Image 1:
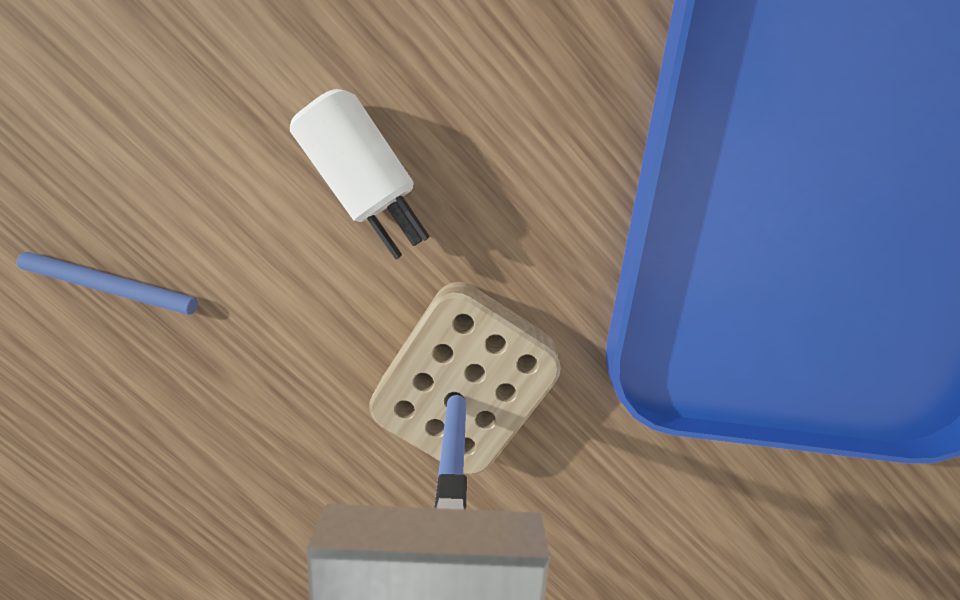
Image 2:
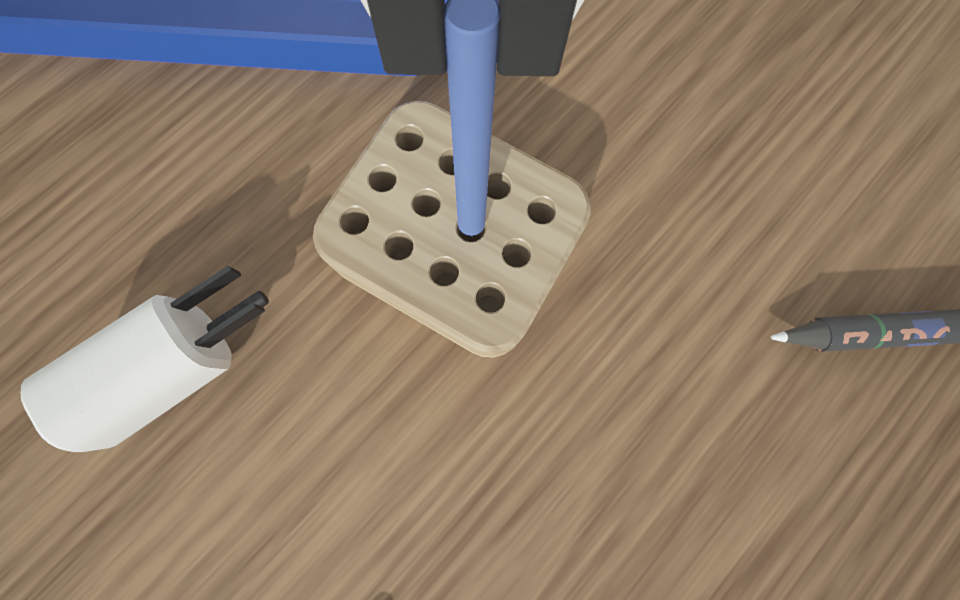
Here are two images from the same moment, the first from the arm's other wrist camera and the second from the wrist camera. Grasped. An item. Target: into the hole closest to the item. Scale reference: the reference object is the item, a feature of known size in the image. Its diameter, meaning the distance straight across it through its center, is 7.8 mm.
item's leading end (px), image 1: (456,403)
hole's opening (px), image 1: (454,401)
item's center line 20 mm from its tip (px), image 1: (454,430)
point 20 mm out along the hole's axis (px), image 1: (449,428)
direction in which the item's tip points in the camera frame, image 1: [-0.01, -0.28, 0.96]
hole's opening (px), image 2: (471,227)
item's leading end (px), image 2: (471,223)
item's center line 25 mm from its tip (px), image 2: (471,179)
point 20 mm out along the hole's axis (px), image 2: (471,199)
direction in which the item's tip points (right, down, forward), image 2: [-0.02, 0.25, 0.97]
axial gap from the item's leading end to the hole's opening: 1 mm
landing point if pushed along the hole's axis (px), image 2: (471,224)
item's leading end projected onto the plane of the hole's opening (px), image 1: (457,401)

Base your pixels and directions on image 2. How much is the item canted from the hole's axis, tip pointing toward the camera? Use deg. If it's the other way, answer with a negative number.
+3

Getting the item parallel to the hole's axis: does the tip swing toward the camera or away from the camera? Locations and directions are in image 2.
away

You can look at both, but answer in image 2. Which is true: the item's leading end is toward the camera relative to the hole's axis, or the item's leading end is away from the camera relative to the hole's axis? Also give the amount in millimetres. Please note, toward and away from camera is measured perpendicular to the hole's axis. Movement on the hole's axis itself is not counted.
away, 1 mm
